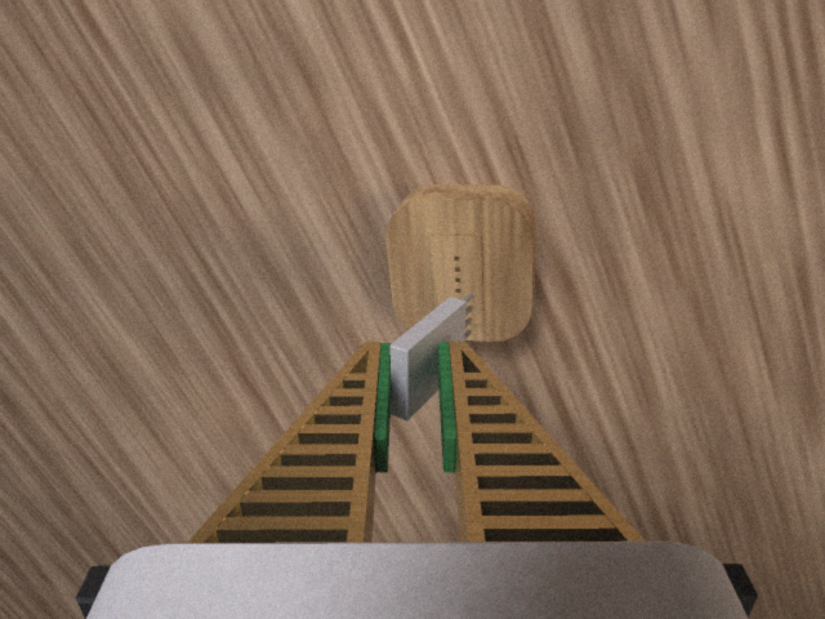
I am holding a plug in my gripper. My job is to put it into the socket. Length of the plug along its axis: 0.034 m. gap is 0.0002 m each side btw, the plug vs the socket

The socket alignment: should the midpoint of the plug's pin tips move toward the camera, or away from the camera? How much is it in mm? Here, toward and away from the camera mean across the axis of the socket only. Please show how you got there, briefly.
Tip at [470, 319], socket at [457, 280]
Gap along the axis ≈ 26.0 mm
Pushed straight in, it lands at [483, 274]
Its miss has a component of 13.6 px toward the camera
Scale that way ≈ 3.01 px/mm
Offset = 13.6 / 3.01 = 4.5 mm
Final answer: 4.5 mm away

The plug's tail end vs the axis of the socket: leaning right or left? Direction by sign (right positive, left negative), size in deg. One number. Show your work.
Tip at [470, 319]
30 mm back along its center line: [408, 375]
If it were straight, that would be at [450, 389]
The difference has a component of 44.0 px left
At about 4.55 px/mm, that's 44.0 / 4.55 = 9.7 mm
Its tail end leans asin(9.7 / 30) = 19° that way, so its tip points right
Final answer: -19

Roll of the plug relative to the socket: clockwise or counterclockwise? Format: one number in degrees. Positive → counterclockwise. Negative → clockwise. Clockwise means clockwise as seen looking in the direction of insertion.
-4

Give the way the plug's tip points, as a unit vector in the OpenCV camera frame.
[0.53, -0.40, 0.75]

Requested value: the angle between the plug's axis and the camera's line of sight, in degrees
38
